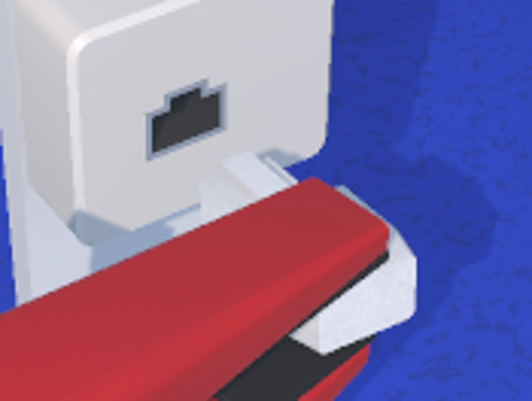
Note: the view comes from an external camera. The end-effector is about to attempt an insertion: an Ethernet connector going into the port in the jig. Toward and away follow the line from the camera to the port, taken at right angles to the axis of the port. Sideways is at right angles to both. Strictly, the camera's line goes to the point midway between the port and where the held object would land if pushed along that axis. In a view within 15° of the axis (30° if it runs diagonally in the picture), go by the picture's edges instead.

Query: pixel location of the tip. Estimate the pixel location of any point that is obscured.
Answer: (233, 187)

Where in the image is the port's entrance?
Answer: (186, 122)

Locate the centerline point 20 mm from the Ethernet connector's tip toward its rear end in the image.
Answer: (310, 255)

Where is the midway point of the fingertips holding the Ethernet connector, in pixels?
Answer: (344, 269)

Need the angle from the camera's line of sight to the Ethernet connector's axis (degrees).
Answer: 45°

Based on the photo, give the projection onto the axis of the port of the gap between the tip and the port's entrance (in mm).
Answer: 17 mm

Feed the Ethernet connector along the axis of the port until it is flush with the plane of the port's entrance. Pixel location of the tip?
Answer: (173, 125)

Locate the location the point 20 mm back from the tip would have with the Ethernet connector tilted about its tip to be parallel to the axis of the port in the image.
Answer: (310, 267)

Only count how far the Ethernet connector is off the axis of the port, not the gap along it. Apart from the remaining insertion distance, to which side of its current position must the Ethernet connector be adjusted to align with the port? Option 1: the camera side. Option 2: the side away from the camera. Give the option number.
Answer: 2

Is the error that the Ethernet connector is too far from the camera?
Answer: No

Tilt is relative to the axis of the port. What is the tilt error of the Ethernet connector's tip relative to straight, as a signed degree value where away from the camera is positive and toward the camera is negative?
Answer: +5°
